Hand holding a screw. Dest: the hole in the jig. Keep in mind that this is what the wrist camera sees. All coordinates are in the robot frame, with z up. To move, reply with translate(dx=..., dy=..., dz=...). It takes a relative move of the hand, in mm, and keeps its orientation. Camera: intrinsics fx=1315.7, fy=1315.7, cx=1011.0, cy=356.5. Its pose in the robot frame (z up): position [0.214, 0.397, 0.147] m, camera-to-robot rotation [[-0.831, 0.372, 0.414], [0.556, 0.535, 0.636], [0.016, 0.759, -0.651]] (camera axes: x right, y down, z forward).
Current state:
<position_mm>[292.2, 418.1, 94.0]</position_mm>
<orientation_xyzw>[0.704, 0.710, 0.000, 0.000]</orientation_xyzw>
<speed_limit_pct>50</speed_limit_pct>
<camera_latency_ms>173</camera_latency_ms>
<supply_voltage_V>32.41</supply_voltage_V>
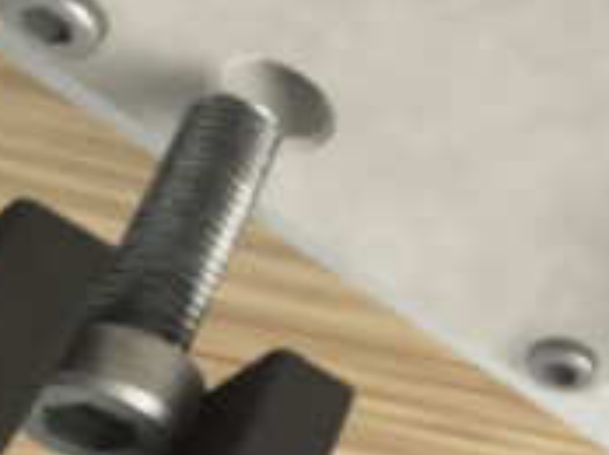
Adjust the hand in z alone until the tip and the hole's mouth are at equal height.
translate(dx=0.0, dy=0.0, dz=-2.3)
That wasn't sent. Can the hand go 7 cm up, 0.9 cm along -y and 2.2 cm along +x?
translate(dx=22.0, dy=-9.0, dz=70.0)
